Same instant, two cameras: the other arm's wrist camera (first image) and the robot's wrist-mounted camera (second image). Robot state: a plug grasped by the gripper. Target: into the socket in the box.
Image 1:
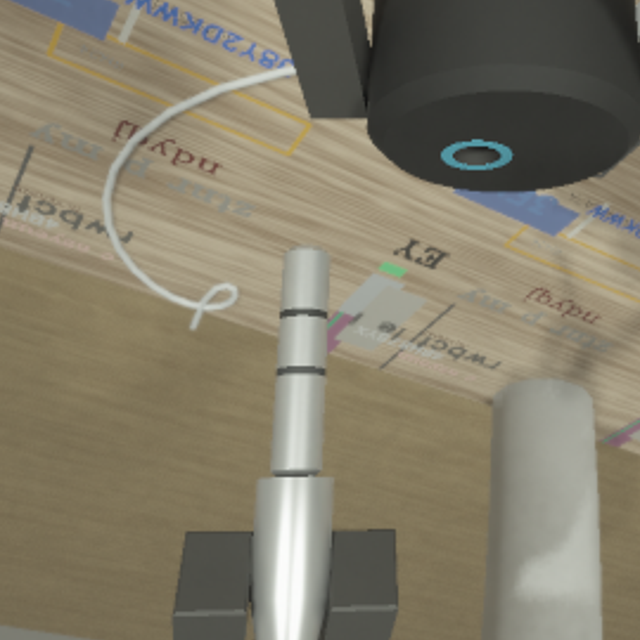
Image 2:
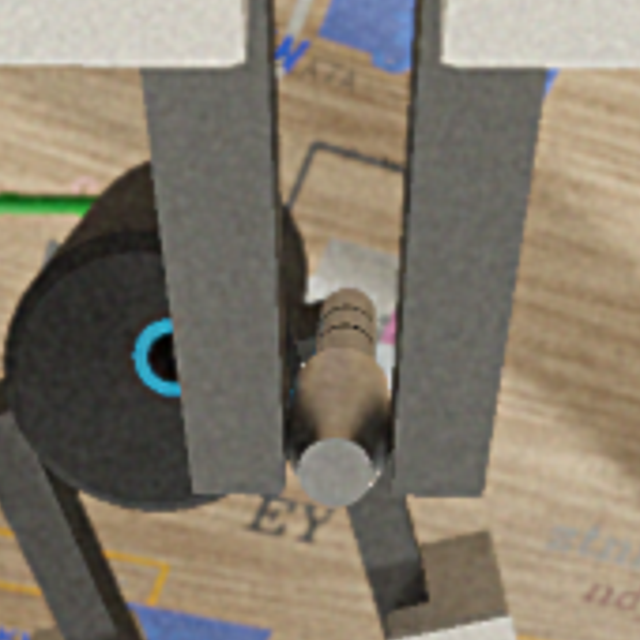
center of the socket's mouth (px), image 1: (476, 155)
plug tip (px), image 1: (307, 249)
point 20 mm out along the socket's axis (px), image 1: (477, 295)
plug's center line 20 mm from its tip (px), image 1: (299, 397)
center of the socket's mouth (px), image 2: (173, 357)
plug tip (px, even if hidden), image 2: (348, 312)
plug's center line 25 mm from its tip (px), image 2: (343, 379)
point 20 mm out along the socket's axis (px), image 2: (154, 412)
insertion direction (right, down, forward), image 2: [0.03, -0.44, 0.90]
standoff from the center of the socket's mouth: 12 mm
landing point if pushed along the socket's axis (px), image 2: (348, 284)
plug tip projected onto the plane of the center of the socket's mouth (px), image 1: (313, 168)

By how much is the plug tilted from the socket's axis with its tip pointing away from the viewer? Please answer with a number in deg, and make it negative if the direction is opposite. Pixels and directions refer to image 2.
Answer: 0

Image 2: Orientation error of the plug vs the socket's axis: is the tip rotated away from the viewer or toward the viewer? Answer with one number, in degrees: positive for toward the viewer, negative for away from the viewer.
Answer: 0

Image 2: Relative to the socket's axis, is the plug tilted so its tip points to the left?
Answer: no

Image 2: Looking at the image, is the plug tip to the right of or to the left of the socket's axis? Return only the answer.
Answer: right

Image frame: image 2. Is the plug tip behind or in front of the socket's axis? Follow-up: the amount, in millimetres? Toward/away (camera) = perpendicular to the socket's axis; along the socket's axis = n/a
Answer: 14 mm in front

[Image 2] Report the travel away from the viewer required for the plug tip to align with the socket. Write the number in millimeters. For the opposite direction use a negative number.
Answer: +14

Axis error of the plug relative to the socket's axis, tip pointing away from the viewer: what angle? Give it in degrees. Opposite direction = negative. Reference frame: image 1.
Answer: -1
